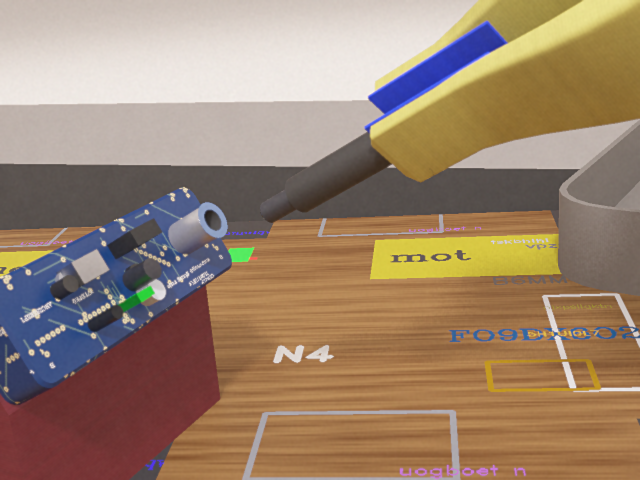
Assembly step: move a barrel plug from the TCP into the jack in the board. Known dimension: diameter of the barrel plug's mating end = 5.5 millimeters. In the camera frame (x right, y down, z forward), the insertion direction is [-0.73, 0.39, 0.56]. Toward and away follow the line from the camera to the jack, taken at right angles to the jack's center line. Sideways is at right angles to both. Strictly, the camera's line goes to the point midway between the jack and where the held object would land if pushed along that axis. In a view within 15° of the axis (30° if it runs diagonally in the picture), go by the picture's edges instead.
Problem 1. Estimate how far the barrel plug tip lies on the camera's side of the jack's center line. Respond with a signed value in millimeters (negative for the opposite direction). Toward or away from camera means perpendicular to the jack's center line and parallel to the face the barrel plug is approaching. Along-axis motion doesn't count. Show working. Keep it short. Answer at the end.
Tip at (266, 213), jack at (212, 220)
Gap along the axis ≈ 14.0 mm
Pushed straight in, it lands at (227, 236)
Its miss has a component of 4.0 px farther from the camera
Scale that way ≈ 2.57 px/mm
Offset = 4.0 / 2.57 = 1.6 mm
Final answer: -1.6
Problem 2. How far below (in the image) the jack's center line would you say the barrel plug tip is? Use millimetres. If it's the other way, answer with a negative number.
5.3
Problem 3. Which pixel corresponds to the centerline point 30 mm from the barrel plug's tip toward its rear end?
(359, 159)
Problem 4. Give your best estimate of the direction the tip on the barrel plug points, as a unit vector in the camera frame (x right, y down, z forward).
[-0.73, 0.39, 0.56]
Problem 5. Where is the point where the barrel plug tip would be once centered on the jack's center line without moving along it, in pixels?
(251, 196)
